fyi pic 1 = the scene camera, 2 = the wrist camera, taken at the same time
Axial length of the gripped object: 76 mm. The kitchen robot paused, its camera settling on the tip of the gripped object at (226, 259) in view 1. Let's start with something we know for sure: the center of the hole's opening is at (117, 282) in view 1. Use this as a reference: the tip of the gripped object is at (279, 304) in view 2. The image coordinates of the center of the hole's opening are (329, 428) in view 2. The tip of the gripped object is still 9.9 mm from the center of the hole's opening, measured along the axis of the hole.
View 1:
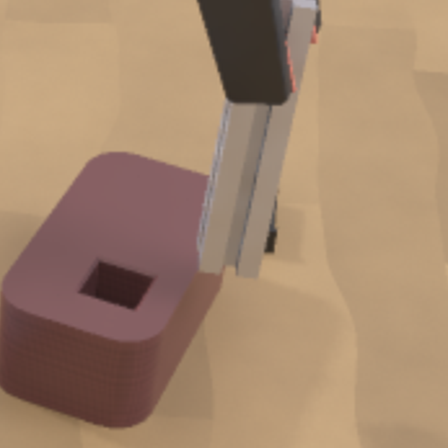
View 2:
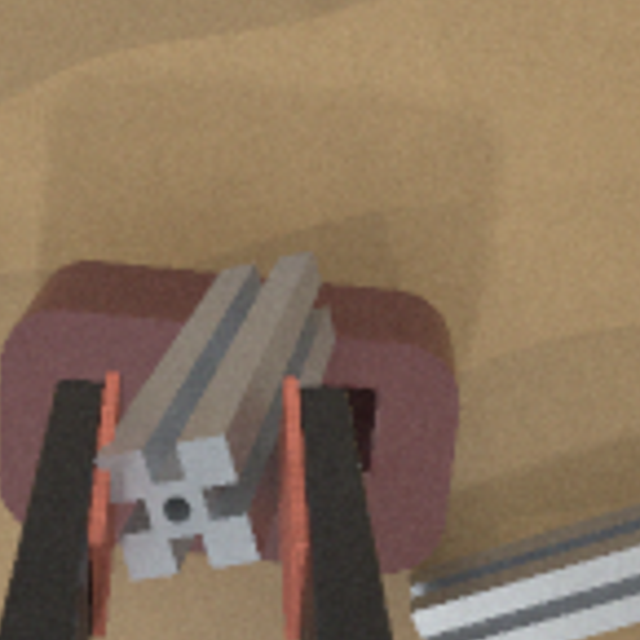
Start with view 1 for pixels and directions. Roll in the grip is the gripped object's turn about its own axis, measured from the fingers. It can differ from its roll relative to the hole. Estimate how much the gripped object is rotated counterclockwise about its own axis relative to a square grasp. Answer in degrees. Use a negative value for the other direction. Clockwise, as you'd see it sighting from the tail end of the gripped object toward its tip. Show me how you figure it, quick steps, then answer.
Across its tip, its midline runs from (197, 255) to (256, 263)
Square in the fingers, that would run from (198, 250) to (255, 267)
So it's rolled about 17° counterclockwise
Answer: 17
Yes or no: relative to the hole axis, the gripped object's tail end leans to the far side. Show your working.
Tip at (226, 259)
30 mm back along its center line: (248, 157)
If it were straight, that would be at (242, 162)
The difference has a component of 5.8 px to the far side
At about 2.24 px/mm, that's 5.8 / 2.24 = 2.6 mm
Its tail end leans asin(2.6 / 30) = 5° that way, so its tip points to the near side
Answer: Yes
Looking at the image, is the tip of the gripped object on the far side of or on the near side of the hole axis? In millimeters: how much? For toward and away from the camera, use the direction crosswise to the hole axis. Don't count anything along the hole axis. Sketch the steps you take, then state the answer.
View 1: tip at (226, 259), hole at (117, 282)
View 2: tip at (279, 304), hole at (329, 428)
Let g be the gap along the axis, d the offset away from view 1's camera, and s the offset to the right in view 1
s ≈ 26.7 mm
In view 1 it looks 9.5 mm out along the axis: 0.79 g + 0.61 d - 0.02 s = 9.5
In view 2 it looks -9.1 mm across the axis (right is positive): -0.98 d - 0.2 s = -9.1
Solving: g = 9.7 mm, d = 3.8 mm
Answer: 3.8 mm to the far side
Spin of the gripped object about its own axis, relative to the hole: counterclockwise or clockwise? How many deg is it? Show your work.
Across its tip, its midline runs from (197, 255) to (256, 263)
Matched to the hole, that would run from (199, 250) to (255, 268)
So it's rolled about 20° counterclockwise
Answer: 20° counterclockwise
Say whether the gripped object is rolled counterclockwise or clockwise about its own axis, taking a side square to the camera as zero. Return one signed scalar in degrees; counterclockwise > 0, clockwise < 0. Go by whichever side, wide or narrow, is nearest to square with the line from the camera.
9
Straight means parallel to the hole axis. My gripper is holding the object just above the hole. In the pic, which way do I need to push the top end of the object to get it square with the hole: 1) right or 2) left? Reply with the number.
2
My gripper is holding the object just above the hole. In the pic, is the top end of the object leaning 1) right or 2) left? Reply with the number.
1
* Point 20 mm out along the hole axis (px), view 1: (125, 220)
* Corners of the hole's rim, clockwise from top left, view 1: (99, 258), (155, 275), (134, 308), (78, 290)
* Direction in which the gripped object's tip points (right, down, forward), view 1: [-0.14, 0.88, 0.44]
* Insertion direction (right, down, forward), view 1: [-0.09, 0.85, 0.52]
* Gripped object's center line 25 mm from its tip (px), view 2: (253, 356)
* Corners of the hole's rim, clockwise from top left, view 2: (288, 382), (378, 392), (369, 474), (280, 464)
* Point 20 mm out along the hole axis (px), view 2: (326, 480)
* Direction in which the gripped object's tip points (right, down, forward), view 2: [0.19, -0.26, 0.95]
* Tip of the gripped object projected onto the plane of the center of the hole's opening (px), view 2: (282, 285)
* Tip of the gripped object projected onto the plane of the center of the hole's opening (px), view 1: (221, 289)
